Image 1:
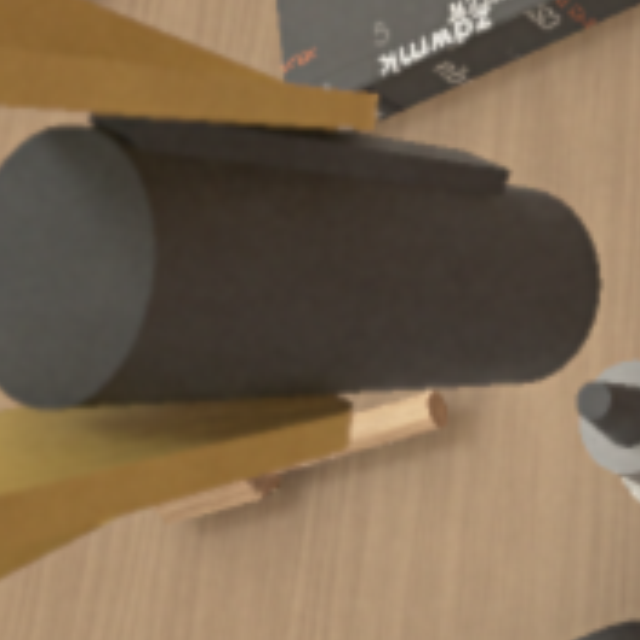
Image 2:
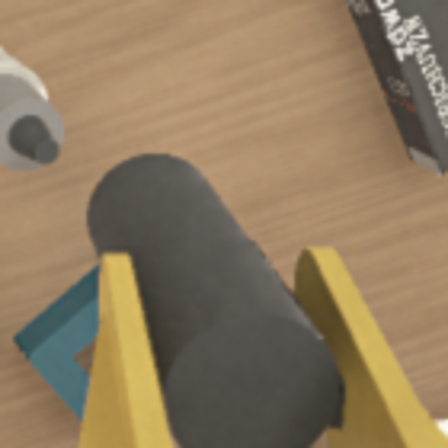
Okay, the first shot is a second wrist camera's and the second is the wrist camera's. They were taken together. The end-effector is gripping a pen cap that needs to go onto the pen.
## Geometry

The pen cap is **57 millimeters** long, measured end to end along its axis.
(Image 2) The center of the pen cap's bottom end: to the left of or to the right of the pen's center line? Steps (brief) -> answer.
Leading end at [150, 214], pen at [47, 151]
Gap along the axis ≈ 24.8 mm
Pushed straight on, it lands at [87, 162]
Its miss has a component of 40.4 px to the right
Scale that way ≈ 5.7 px/mm
Offset = 40.4 / 5.7 = 7.1 mm
Answer: right
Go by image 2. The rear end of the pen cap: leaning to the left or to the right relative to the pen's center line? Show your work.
Leading end at [150, 214]
50 mm back along its center line: [235, 367]
If it were straight, that would be at [336, 364]
The difference has a component of 95.2 px to the left
At about 7.89 px/mm, that's 95.2 / 7.89 = 12.1 mm
Its rear end leans asin(12.1 / 50) = 14° that way, so its leading end points to the right
Answer: left
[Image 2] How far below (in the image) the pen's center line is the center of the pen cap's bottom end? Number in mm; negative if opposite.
2.6
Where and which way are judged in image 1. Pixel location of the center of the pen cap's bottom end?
[518, 284]
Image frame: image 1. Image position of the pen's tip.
[592, 400]
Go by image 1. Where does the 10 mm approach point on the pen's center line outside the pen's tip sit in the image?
[549, 381]
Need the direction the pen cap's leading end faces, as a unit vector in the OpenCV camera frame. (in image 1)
[0.54, 0.16, 0.83]
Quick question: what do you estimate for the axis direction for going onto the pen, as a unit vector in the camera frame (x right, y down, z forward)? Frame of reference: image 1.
[0.48, 0.39, 0.79]
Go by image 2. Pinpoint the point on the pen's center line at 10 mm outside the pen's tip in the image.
[70, 171]
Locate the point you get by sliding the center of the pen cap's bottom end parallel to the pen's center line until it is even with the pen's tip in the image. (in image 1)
[628, 342]
